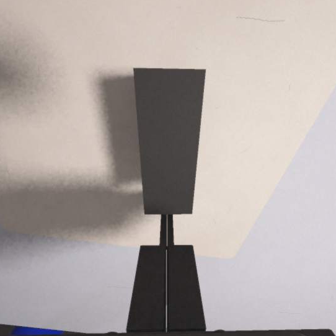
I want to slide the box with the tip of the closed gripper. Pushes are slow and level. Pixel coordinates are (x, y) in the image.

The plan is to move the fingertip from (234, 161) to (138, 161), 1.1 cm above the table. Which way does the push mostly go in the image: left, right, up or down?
left

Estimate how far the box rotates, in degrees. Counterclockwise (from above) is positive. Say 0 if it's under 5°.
-48
